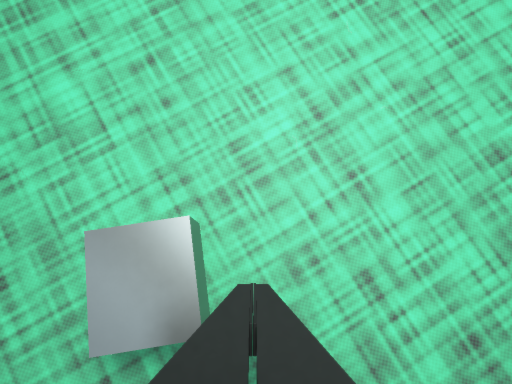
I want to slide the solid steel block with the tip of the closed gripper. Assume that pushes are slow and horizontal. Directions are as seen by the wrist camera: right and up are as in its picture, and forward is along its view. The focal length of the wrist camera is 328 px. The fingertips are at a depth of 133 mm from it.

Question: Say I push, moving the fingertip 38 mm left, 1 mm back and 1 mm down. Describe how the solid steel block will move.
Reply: It slides, and turns clockwise by about 30° (seen from above).
